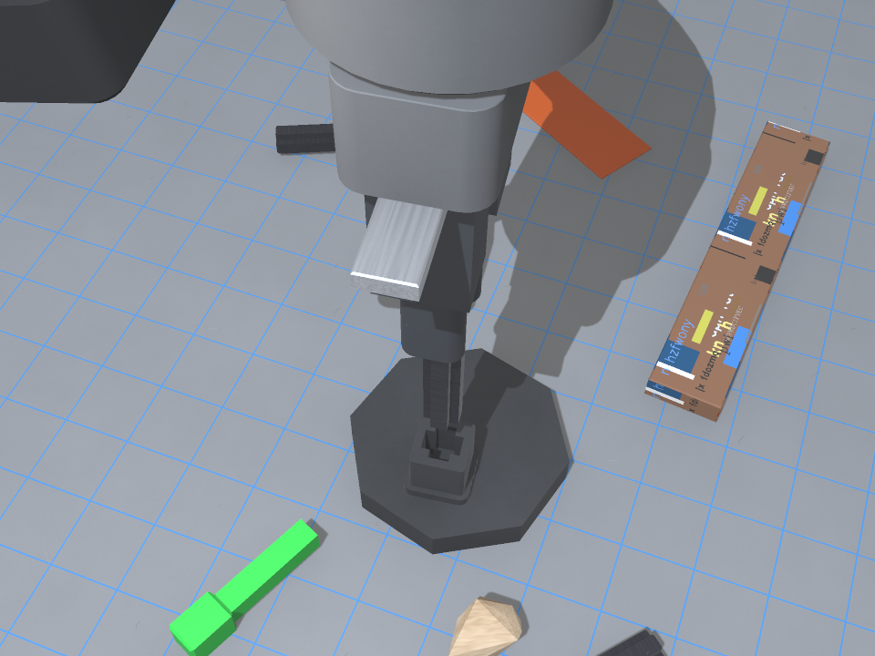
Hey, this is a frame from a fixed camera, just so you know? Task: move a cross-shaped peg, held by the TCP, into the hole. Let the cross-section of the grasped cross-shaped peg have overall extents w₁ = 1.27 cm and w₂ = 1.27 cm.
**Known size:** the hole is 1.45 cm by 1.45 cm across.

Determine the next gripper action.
It's lined up and straight, so push it straight in.
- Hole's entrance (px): (442, 442)
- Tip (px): (442, 414)
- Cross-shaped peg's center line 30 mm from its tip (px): (443, 367)
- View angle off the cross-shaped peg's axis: 31.1°

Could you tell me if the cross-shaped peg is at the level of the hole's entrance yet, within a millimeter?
No
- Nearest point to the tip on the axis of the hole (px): (443, 414)
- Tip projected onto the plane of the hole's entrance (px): (442, 442)
